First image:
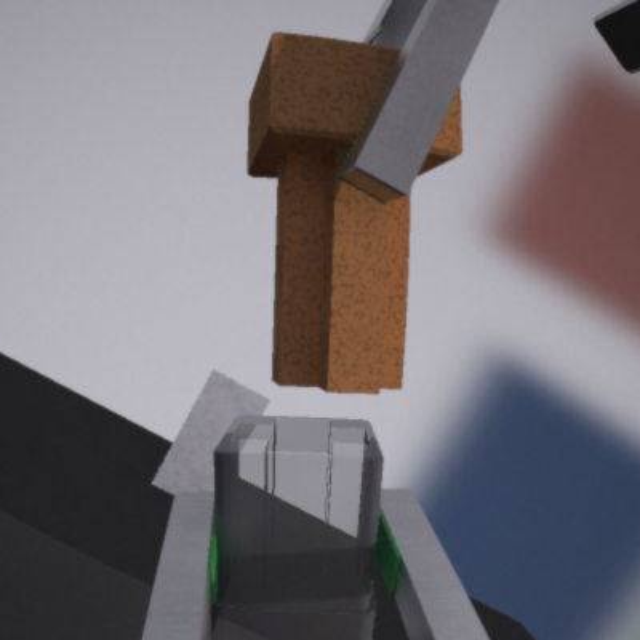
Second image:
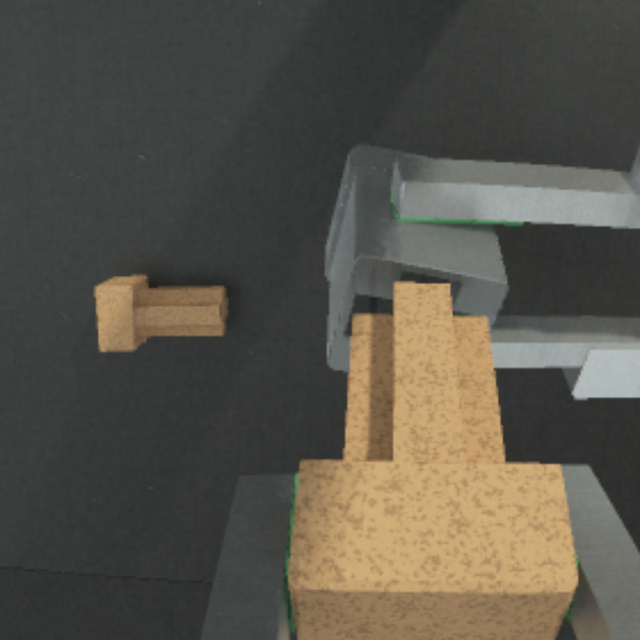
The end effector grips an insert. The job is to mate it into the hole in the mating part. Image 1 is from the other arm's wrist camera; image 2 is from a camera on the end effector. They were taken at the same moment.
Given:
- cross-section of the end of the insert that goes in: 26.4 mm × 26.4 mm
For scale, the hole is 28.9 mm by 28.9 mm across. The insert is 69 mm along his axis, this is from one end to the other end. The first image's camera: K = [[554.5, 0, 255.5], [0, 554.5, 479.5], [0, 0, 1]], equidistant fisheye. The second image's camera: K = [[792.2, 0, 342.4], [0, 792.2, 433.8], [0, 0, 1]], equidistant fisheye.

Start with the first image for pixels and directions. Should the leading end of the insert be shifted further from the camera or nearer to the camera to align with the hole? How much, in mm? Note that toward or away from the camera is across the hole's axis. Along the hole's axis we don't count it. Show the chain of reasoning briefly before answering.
The first image: tip at (335, 384), hole at (301, 433)
The second image: tip at (419, 335), hole at (414, 327)
Let g be the gap along the axis, d the offset away from the first image's camera, and s the offset to the right in the first image
s ≈ 7.2 mm
In the first image it looks 10.8 mm out along the axis: 0.97 g + 0.25 d - 0.01 s = 10.8
In the second image it looks 0.8 mm across the axis (right is positive): -0.95 d + 0.33 s = 0.8
Solving: g = 10.8 mm, d = 1.7 mm
So: nearer, 1.7 mm
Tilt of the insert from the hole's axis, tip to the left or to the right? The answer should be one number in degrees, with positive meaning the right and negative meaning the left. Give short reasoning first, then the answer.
Tip at (335, 384)
50 mm back along its center line: (343, 155)
If it were straight, that would be at (340, 153)
The difference has a component of 3.5 px to the right
At about 4.77 px/mm, that's 3.5 / 4.77 = 0.7 mm
Its rear end leans asin(0.7 / 50) = 1° that way, so its tip points to the left
So: -1
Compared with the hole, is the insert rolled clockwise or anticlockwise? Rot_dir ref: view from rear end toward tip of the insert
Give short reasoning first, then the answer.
Across its tip, its midline runs from (275, 383) to (393, 386)
Matched to the hole, that would run from (274, 381) to (396, 388)
So it's rolled about 13° anticlockwise
So: anticlockwise
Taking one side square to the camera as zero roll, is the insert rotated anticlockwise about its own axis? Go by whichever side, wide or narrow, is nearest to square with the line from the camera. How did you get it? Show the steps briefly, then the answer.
Across its tip, its midline runs from (275, 383) to (393, 386)
Square to the camera, that would run from (274, 381) to (396, 388)
So it's rolled about 16° anticlockwise
So: yes
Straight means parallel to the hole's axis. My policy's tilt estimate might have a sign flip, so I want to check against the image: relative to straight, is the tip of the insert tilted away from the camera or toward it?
The tip is tilted toward the camera.
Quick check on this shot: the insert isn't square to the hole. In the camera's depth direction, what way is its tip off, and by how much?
Toward the camera, 2°
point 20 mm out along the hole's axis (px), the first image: (303, 341)
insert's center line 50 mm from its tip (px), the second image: (424, 543)
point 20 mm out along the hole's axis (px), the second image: (419, 394)
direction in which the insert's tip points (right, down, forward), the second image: [0.05, -0.74, 0.67]
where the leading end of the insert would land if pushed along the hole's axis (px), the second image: (416, 301)
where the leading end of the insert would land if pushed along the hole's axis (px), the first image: (333, 432)
